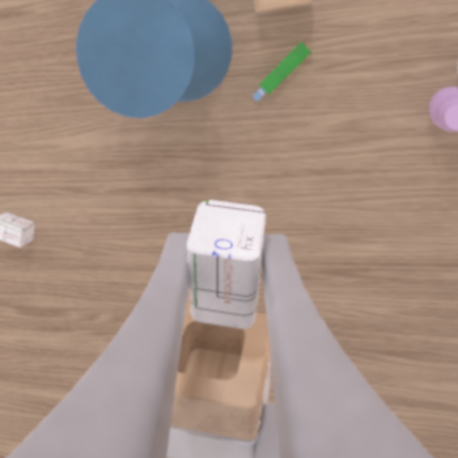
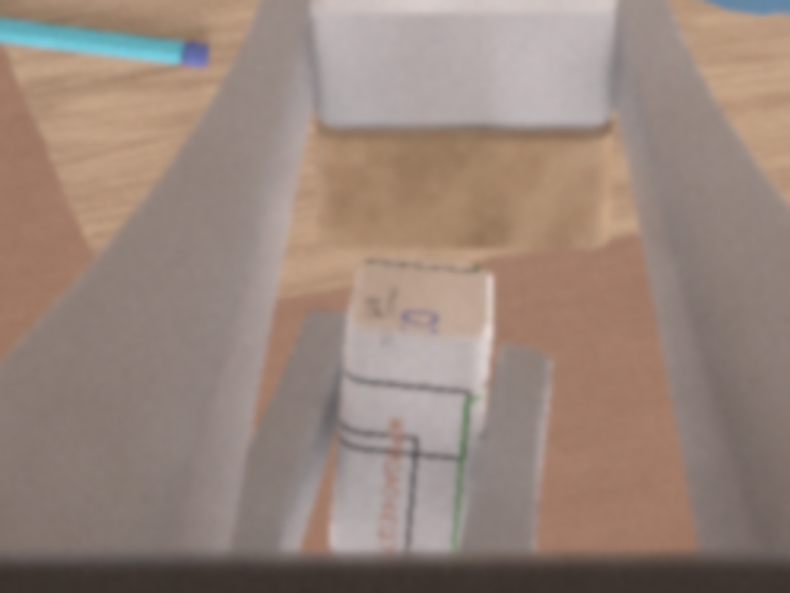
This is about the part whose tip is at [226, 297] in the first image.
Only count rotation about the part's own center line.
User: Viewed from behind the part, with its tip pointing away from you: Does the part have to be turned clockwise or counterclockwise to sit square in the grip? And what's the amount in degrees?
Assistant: 9 deg counterclockwise

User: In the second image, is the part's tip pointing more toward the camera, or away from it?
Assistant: toward

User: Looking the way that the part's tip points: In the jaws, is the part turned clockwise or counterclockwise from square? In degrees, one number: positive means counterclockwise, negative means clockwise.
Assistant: -9
